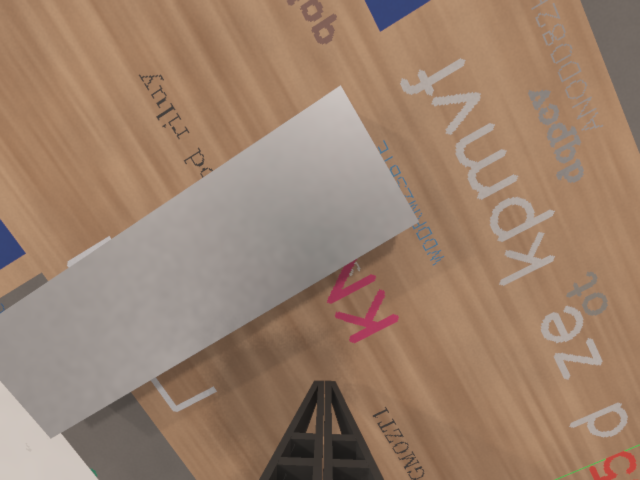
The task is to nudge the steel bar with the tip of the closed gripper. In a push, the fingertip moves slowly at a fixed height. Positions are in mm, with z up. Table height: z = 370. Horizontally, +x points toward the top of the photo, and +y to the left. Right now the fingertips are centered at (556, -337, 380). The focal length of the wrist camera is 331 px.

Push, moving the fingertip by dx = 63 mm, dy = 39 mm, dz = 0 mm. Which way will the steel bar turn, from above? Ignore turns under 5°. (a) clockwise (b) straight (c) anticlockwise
c

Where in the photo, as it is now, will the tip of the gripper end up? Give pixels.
(199, 206)

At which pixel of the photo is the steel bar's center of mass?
(192, 272)

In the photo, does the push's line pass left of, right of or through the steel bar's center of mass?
Right of it
